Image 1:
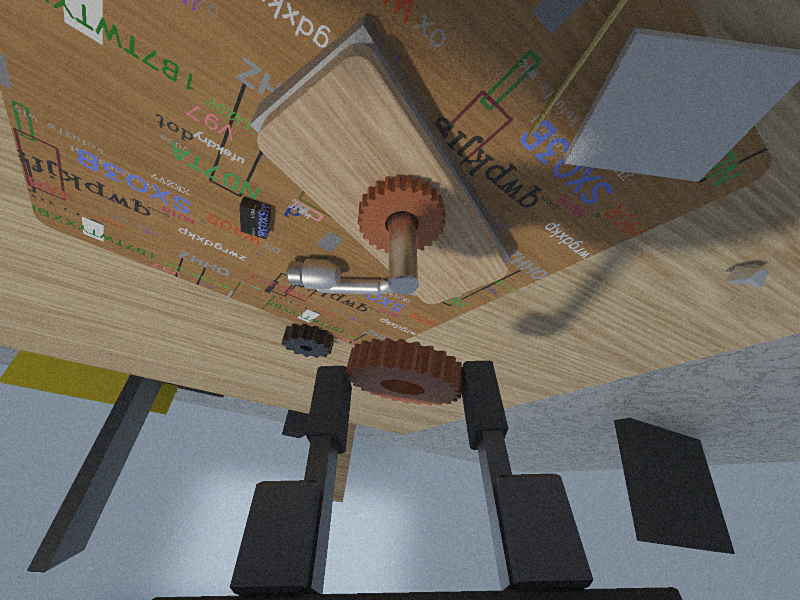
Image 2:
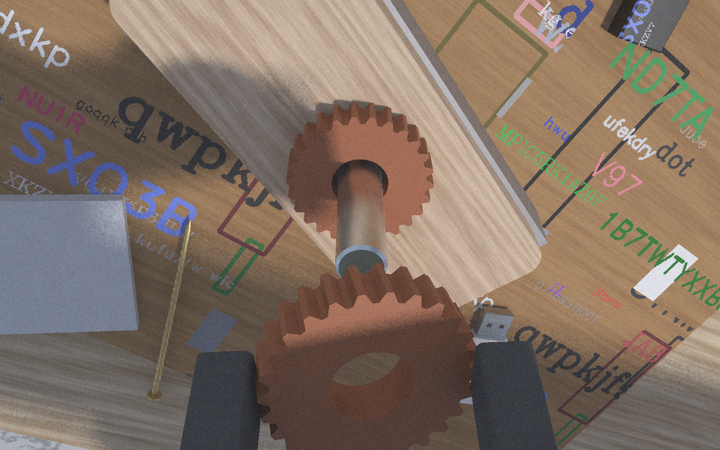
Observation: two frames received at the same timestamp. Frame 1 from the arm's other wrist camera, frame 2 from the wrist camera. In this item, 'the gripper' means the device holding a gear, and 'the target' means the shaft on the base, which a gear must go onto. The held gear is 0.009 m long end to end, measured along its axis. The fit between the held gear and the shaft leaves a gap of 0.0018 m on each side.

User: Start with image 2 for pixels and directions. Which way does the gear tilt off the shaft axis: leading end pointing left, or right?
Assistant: Left

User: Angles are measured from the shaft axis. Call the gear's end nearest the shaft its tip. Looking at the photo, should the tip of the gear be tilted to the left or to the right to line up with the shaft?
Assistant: To the right.

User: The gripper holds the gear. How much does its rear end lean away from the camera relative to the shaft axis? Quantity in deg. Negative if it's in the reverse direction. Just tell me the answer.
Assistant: -6

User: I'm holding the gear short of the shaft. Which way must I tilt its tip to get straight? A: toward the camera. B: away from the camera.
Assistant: A

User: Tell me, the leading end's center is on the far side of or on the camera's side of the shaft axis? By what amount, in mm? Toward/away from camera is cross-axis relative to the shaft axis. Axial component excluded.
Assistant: Camera's side, 5 mm

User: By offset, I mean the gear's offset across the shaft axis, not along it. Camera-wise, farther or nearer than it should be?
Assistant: Nearer
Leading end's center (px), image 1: [406, 363]
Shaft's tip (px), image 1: [403, 286]
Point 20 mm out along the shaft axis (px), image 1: [405, 328]
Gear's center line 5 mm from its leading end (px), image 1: [404, 375]
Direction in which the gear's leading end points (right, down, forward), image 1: [0.18, -0.85, 0.50]
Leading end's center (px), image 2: [361, 354]
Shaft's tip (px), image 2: [361, 268]
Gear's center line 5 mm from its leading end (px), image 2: [366, 371]
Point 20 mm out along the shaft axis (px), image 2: [362, 327]
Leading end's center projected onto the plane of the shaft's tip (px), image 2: [360, 252]
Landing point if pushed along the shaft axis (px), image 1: [404, 293]
